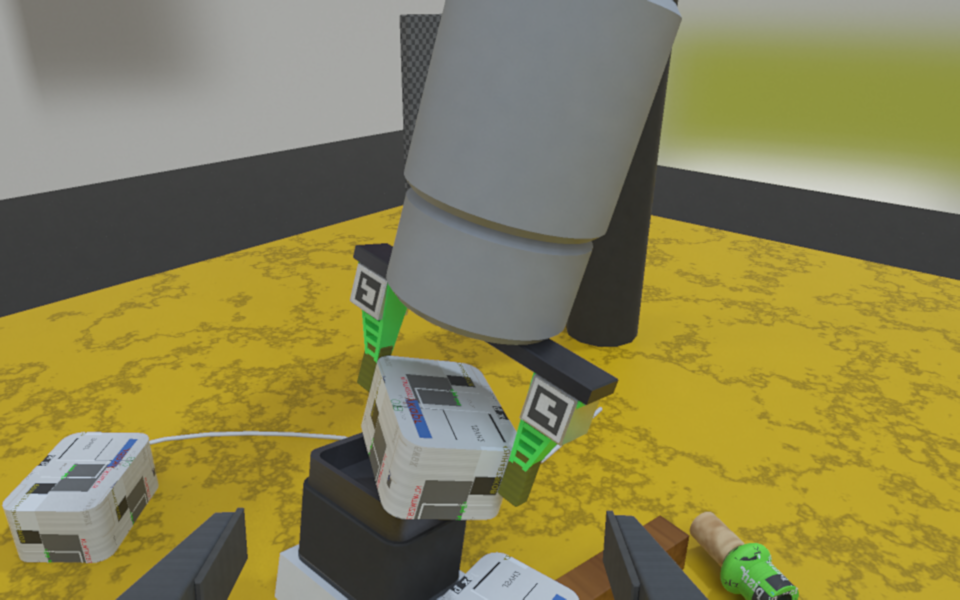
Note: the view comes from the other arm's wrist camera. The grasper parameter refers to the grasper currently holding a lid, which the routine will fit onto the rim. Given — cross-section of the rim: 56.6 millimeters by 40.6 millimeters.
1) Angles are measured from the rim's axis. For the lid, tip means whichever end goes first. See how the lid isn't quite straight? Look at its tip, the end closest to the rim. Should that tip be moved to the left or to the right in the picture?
Right
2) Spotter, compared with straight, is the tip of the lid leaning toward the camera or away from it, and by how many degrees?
Away from the camera, 6°
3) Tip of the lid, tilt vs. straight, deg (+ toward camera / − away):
-6°
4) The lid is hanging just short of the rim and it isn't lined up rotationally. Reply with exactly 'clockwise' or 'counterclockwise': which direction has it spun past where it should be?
clockwise
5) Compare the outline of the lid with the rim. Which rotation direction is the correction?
Counterclockwise
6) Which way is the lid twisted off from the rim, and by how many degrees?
Clockwise, 31°
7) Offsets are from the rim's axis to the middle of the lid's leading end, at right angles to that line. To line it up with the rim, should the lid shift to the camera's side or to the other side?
the other side
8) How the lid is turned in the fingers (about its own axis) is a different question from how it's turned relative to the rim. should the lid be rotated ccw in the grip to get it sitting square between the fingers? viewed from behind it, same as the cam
yes
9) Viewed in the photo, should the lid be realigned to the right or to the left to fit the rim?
Left
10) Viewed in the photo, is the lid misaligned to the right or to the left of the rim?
Right
